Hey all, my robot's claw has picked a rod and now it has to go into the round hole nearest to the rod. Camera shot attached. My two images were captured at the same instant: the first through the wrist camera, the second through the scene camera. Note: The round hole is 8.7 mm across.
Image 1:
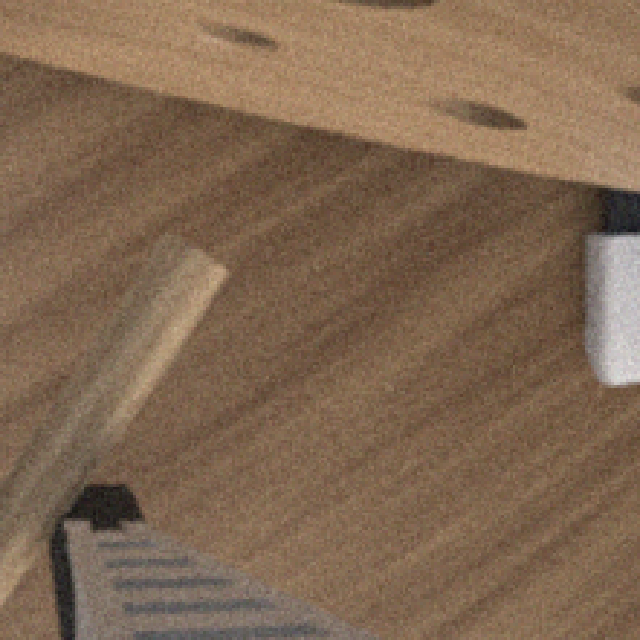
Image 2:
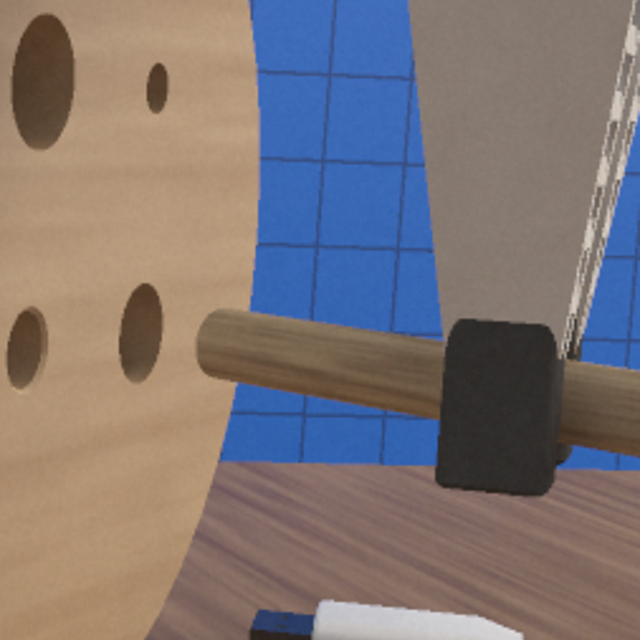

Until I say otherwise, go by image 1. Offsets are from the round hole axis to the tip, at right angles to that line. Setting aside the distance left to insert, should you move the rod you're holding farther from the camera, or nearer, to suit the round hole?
Farther

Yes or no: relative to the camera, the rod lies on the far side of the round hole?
No

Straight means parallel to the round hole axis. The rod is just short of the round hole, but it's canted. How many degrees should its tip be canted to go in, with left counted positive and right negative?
+21°

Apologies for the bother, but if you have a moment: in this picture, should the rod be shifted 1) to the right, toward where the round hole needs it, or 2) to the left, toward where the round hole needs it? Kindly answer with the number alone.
2

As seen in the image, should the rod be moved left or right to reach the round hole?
Left

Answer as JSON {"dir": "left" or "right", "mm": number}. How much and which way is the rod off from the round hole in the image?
{"dir": "right", "mm": 1}
